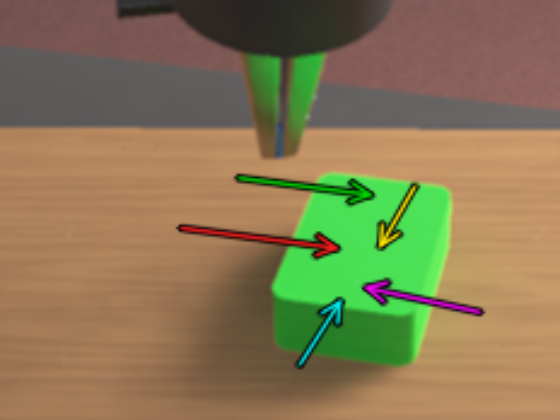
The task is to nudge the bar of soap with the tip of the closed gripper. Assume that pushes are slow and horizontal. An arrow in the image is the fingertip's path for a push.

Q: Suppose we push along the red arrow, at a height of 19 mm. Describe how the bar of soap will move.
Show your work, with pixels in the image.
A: The push goes from [180, 228] to [336, 248].
In the image, it goes mostly right.
The center of mass is at [365, 264]. Projected to the push's height, it's at [365, 251].
The push's line passes through the center of mass.
Pushing right, through the center of mass, slides it with almost no turn.
Answer: It slides along with almost no turn.
